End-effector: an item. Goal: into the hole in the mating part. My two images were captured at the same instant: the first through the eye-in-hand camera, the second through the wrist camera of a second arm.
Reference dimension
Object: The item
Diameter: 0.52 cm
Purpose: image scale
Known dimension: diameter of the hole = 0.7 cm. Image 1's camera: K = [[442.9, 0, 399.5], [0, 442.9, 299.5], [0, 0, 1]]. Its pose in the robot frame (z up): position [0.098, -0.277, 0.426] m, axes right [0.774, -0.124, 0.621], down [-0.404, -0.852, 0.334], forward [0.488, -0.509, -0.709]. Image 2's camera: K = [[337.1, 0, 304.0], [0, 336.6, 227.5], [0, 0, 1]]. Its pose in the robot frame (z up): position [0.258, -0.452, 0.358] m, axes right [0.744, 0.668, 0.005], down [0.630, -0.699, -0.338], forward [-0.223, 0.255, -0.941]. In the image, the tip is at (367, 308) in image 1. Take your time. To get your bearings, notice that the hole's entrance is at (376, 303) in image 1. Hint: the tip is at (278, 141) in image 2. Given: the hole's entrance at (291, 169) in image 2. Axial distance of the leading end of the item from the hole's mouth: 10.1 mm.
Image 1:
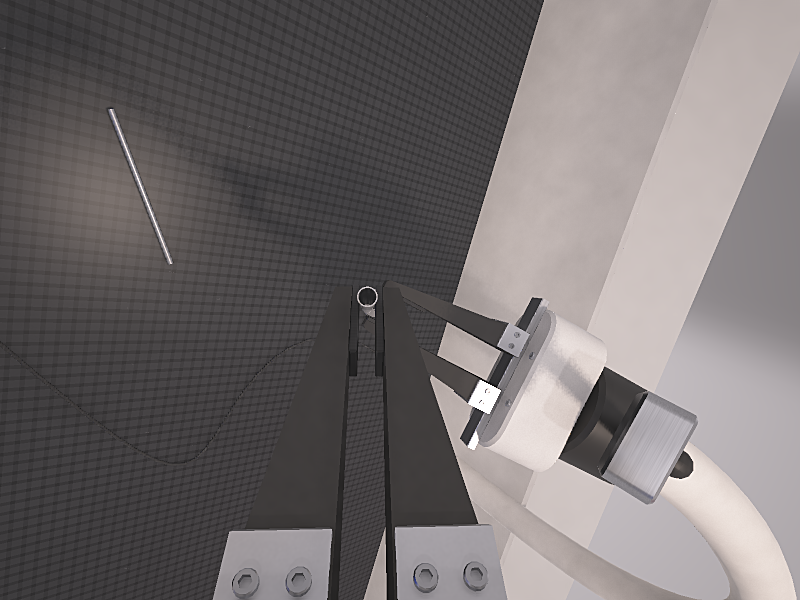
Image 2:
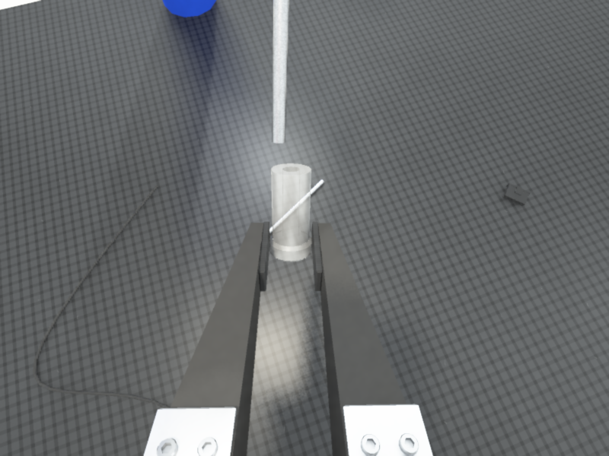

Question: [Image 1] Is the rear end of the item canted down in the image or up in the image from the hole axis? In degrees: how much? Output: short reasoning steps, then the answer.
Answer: Tip at (367, 308)
50 mm back along its center line: (367, 305)
If it were straight, that would be at (363, 307)
The difference has a component of 2.1 px up in the image
At about 2.32 px/mm, that's 2.1 / 2.32 = 0.9 mm
Its rear end leans asin(0.9 / 50) = 1° that way, so its tip points down in the image
Answer: up, 1°
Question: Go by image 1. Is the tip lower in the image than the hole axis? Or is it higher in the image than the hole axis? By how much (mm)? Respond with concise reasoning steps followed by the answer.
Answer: Tip at (367, 308), hole at (376, 303)
Gap along the axis ≈ 10.1 mm
Pushed straight in, it lands at (367, 308)
Its miss has a component of 5.4 px down in the image
Scale that way ≈ 1.76 px/mm
Offset = 5.4 / 1.76 = 3.1 mm
Answer: lower, 3.1 mm
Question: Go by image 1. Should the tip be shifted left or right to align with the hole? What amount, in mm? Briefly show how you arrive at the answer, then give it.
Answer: Tip at (367, 308), hole at (376, 303)
Gap along the axis ≈ 10.1 mm
Pushed straight in, it lands at (367, 308)
Its miss has a component of 8.5 px left
Scale that way ≈ 1.77 px/mm
Offset = 8.5 / 1.77 = 4.8 mm
Answer: right, 4.8 mm
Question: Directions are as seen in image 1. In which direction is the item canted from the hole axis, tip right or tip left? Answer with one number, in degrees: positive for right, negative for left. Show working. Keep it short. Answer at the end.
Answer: Tip at (367, 308)
50 mm back along its center line: (367, 305)
If it were straight, that would be at (363, 307)
The difference has a component of 3.8 px right
At about 2.32 px/mm, that's 3.8 / 2.32 = 1.6 mm
Its rear end leans asin(1.6 / 50) = 2° that way, so its tip points left
Answer: -2
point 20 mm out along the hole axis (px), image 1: (375, 302)
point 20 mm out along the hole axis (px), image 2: (291, 116)
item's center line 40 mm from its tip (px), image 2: (280, 22)
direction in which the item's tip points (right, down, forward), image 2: [-0.05, 0.88, 0.47]
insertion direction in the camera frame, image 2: [-0.02, 0.89, 0.45]
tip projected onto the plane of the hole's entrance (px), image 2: (279, 166)
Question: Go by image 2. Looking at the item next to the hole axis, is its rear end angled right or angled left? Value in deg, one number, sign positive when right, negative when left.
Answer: 2
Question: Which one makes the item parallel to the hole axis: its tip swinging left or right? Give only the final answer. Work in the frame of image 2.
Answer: right
